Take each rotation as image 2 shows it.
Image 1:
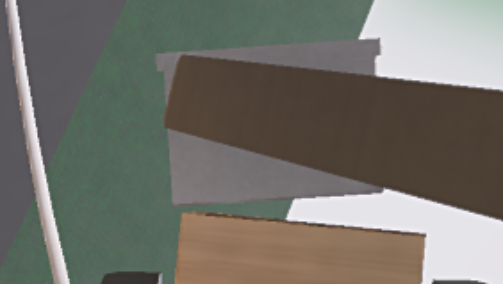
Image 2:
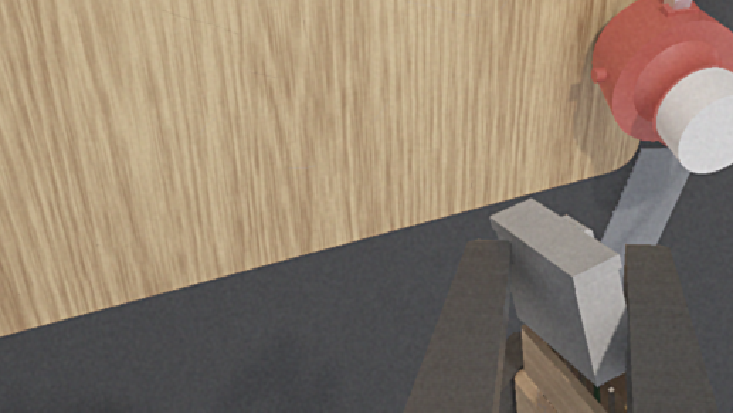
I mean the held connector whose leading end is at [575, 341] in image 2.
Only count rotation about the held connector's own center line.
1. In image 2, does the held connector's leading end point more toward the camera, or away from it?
Away

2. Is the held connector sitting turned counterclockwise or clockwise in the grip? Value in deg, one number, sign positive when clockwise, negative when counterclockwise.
-30.6

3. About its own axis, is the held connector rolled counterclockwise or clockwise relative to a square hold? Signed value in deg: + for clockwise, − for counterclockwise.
-30.6
